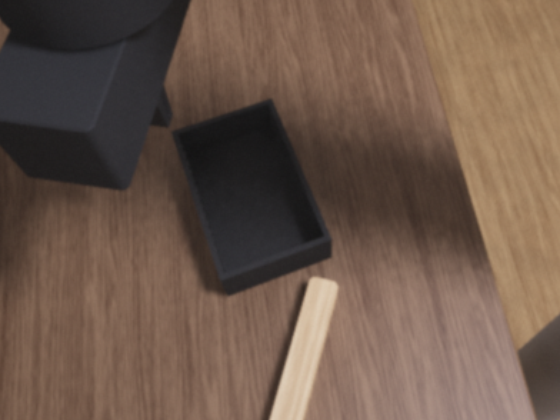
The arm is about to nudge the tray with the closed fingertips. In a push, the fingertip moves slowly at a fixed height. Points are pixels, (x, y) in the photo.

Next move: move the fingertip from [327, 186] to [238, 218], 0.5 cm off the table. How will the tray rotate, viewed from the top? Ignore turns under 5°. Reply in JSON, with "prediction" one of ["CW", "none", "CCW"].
{"prediction": "CW"}
